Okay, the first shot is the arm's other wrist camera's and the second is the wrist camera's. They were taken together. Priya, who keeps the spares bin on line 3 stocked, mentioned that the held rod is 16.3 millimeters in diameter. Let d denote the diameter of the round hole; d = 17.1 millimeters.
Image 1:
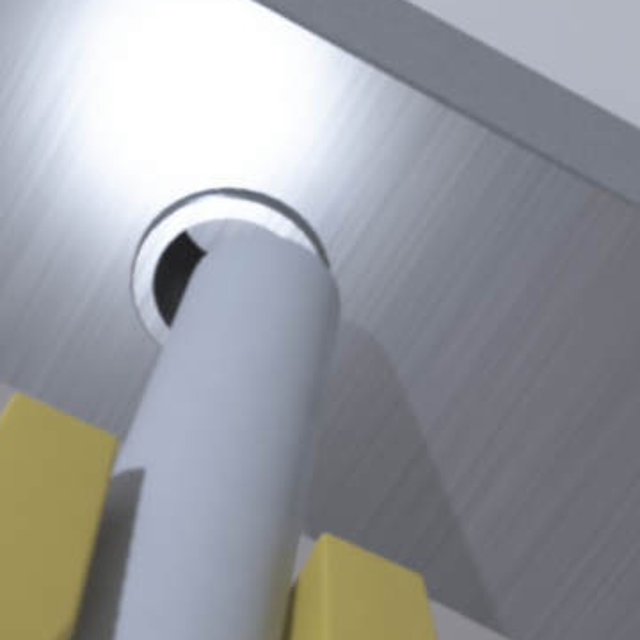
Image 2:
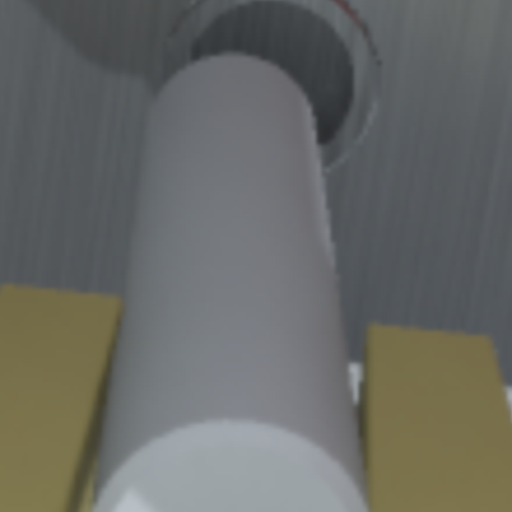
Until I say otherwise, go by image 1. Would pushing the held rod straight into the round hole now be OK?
Not yet. Swing the held rod's tail end 3° right, pivoting on its tip. Shift the held rod 4.0 mm left and 2.5 mm to the far side. Then guide it straight in.
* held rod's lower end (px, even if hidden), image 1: (264, 302)
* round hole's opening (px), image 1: (229, 288)
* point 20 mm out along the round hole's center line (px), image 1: (211, 375)
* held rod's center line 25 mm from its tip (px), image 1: (233, 409)
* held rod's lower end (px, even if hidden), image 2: (231, 132)
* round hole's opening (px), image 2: (269, 82)
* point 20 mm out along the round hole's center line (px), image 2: (260, 137)
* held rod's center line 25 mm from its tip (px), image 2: (231, 219)
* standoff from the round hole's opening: 6.9 mm
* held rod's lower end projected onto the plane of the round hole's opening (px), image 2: (235, 113)
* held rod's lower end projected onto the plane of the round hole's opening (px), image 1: (268, 274)
